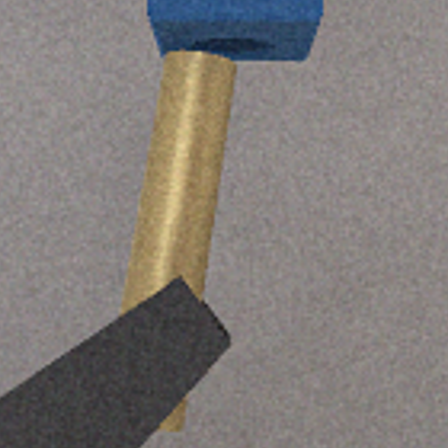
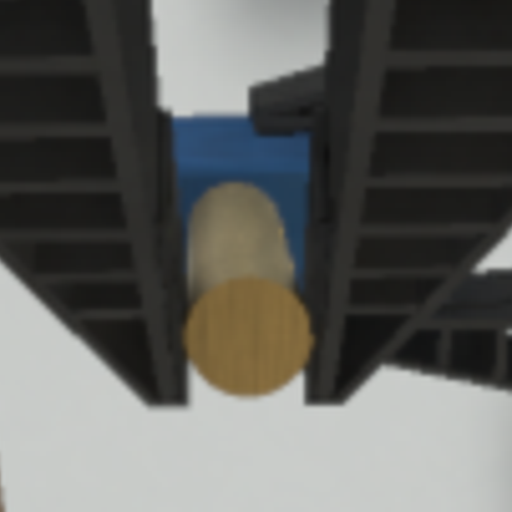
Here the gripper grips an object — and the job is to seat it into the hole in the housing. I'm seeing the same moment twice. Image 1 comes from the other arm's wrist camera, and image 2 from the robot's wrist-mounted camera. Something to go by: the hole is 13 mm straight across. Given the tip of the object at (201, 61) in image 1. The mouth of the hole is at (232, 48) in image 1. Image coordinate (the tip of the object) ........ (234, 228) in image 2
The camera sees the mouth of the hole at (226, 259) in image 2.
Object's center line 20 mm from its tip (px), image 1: (181, 182)
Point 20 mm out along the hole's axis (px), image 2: (225, 316)
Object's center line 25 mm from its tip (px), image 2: (239, 270)
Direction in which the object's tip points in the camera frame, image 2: [-0.03, -0.28, 0.96]
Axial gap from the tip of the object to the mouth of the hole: 2.5 mm
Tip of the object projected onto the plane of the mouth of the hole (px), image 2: (234, 222)
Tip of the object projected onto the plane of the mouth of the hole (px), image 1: (201, 46)
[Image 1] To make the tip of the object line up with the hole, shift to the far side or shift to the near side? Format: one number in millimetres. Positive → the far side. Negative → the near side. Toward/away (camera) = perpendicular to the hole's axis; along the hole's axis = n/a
1.0
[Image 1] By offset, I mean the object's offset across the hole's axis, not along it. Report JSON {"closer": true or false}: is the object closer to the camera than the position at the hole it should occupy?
{"closer": true}
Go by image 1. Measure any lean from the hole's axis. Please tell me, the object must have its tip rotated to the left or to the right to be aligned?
To the left.
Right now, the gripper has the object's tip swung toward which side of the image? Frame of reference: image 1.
Right
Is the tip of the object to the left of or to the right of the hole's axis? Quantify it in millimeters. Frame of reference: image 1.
Left, 5.2 mm
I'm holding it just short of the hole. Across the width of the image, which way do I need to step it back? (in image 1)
To the right.
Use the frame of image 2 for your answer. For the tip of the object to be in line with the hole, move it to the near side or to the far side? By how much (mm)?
Far side, 5.3 mm
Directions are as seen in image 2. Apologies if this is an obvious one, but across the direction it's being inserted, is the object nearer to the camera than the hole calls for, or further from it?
nearer
